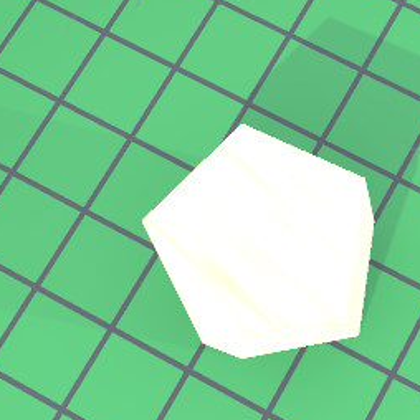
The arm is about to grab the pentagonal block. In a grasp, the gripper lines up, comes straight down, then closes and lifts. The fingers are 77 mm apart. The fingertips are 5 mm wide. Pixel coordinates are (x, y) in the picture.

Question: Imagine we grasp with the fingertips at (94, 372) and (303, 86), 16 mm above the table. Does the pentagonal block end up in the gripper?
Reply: Yes
